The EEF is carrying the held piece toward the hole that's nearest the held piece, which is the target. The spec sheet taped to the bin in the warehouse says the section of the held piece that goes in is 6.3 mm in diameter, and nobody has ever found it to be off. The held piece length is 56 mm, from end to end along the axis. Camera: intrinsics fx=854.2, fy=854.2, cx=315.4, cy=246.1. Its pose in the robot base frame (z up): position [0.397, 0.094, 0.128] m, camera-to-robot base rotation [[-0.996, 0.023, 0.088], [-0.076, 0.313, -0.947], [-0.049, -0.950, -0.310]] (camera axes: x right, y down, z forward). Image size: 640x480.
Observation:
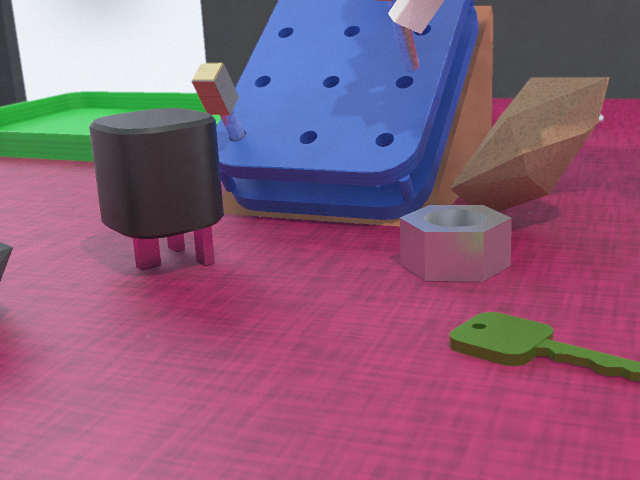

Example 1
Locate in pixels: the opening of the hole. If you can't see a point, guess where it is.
(404, 82)
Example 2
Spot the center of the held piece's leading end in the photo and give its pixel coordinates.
(412, 70)
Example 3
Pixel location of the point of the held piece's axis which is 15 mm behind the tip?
(405, 40)
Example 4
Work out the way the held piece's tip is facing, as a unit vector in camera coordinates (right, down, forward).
[0.27, 0.60, 0.75]
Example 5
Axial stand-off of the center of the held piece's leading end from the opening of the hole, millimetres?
8.6 mm
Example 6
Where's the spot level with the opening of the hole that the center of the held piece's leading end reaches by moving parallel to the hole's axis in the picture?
(416, 86)
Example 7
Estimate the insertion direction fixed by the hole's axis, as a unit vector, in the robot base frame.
[-0.19, -0.54, -0.82]
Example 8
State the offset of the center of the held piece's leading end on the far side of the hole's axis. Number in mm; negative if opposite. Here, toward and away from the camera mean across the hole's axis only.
-4.6
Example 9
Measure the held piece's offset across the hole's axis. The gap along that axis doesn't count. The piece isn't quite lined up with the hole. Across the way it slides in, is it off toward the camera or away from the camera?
toward
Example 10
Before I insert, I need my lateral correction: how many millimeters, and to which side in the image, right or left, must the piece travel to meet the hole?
4.3 mm, left
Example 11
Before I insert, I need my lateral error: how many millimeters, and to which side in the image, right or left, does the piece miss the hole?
4.3 mm, right
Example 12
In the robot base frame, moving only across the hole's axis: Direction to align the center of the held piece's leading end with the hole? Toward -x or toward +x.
+x
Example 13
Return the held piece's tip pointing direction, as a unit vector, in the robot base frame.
[-0.19, -0.54, -0.82]
